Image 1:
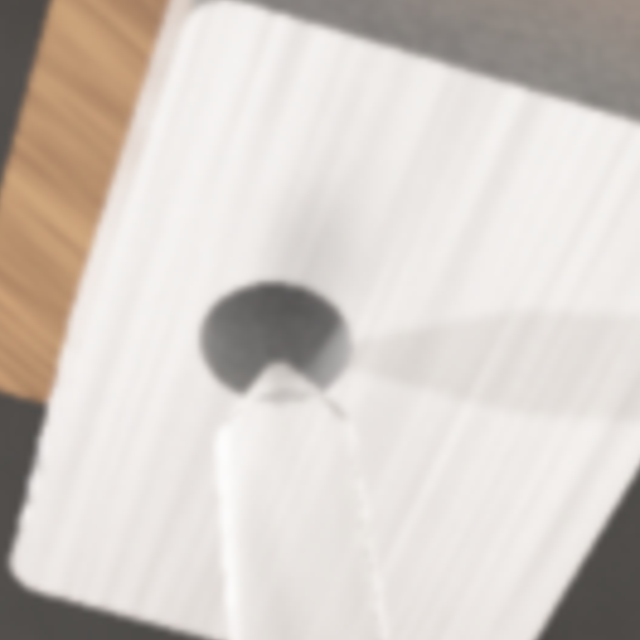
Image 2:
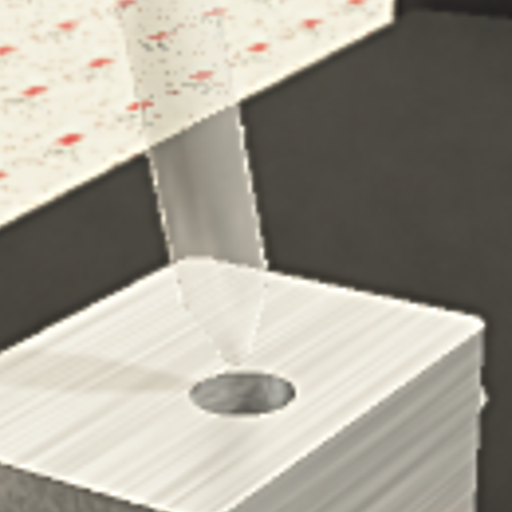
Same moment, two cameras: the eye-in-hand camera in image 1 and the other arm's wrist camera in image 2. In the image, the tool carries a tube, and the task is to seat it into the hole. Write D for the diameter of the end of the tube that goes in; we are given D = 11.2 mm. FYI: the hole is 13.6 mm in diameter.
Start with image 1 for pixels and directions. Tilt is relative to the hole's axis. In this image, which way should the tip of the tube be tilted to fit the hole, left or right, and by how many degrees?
Right, 7 degrees
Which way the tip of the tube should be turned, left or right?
It should be turned to the right.
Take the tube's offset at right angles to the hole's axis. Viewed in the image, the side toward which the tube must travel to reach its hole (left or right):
Left
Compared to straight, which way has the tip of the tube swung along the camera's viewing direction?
Away from the camera
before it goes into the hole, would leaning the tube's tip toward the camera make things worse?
no
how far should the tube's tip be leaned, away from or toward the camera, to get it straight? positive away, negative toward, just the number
-5°
